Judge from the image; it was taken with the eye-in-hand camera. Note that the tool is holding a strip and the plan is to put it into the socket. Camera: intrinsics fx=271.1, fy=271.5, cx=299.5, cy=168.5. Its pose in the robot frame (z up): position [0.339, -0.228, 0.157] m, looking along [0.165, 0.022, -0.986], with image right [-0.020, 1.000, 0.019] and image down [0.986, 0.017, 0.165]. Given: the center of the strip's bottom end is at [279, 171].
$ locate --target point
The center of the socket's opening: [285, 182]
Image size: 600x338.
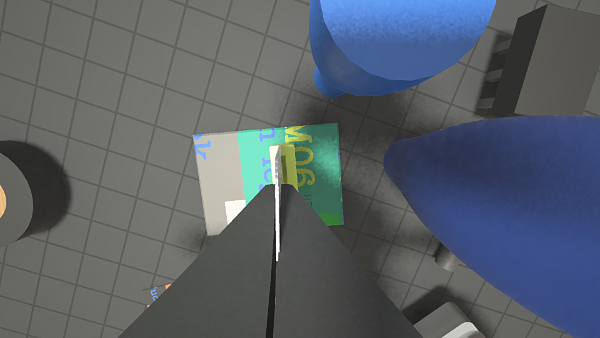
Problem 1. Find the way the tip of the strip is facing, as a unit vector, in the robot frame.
[0.03, -0.04, -1.00]

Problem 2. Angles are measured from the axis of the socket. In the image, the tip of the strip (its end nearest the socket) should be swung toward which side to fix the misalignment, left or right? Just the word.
right

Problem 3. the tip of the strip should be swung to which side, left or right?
right

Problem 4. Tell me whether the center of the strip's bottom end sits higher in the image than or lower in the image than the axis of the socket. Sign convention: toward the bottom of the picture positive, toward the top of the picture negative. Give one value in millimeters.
-5

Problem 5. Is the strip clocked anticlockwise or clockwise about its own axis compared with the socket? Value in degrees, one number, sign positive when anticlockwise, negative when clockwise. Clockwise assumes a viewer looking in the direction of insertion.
-4.4

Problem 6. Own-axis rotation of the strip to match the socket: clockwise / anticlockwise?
anticlockwise

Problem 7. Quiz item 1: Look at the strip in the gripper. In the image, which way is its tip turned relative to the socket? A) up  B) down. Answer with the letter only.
B

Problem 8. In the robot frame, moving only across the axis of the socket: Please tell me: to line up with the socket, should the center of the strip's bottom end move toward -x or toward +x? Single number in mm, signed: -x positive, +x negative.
-5

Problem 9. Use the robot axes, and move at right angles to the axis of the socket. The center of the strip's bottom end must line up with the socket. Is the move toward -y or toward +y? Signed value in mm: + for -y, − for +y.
-2

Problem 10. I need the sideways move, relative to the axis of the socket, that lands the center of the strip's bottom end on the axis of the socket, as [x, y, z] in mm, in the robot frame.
[4.8, 2.2, 0.0]

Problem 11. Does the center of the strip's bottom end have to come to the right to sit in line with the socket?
yes

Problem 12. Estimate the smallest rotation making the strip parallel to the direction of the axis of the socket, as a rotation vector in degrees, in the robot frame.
[2, 2, 0]

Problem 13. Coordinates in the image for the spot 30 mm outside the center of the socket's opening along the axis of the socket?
[281, 202]

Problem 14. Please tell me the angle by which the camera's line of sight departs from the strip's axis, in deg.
8.4

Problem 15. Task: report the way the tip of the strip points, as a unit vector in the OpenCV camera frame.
[-0.06, -0.14, 0.99]

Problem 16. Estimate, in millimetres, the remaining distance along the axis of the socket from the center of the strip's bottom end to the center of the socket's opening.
Hard to tell from nearly end-on: roughly 0 to 3 mm. A look from the side would settle it.

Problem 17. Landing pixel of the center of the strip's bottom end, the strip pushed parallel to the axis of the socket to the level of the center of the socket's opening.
[280, 171]
